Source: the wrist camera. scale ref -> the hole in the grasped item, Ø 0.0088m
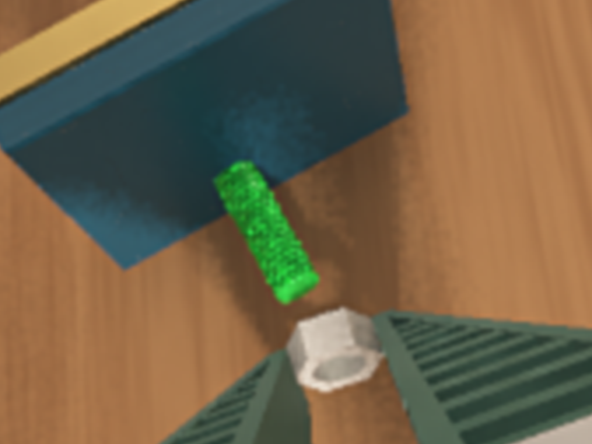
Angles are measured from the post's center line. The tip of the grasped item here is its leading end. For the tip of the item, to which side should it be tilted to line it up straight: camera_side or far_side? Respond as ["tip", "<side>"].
["tip", "camera_side"]
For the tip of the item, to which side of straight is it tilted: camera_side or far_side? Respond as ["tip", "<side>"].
["tip", "far_side"]
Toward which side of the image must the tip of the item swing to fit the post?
Left
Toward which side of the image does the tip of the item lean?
Right
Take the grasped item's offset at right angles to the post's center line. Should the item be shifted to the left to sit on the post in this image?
Yes
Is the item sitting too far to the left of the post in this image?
No
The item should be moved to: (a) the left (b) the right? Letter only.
a
